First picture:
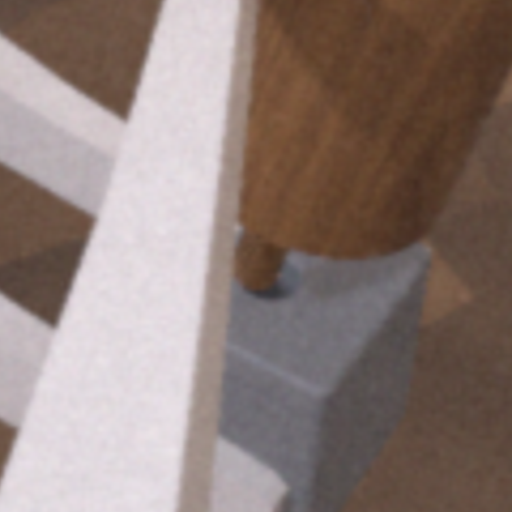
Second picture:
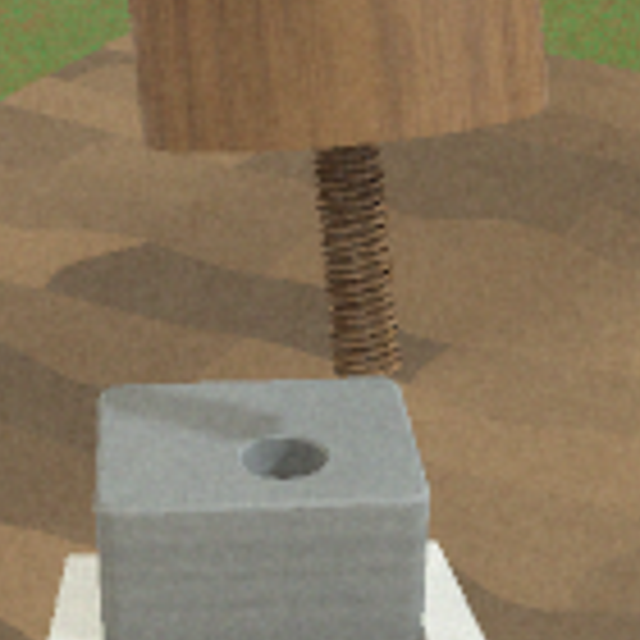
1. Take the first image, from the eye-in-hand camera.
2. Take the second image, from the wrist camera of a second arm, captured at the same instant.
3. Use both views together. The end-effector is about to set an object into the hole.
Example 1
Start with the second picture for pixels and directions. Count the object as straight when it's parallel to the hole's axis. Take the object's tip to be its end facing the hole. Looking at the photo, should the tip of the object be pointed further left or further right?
It should be pointed further left.
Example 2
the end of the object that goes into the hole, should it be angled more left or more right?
left
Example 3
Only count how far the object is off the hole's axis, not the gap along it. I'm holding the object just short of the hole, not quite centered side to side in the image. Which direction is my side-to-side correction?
Leftward.
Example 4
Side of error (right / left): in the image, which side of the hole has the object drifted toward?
Right
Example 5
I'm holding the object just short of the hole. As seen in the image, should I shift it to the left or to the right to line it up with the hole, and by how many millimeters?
To the left, 7.0 mm
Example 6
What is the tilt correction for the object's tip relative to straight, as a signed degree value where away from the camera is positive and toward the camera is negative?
+12.3°
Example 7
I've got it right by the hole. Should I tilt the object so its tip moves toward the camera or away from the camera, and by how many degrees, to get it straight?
Tip away from the camera, 12.3°
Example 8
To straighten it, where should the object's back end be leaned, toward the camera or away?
It should be leaned toward the camera.
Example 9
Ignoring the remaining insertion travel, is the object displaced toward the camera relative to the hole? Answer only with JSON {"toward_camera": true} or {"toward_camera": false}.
{"toward_camera": false}
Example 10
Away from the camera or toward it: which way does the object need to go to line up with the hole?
toward
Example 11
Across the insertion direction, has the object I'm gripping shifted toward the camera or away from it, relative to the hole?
It has shifted away from the camera.
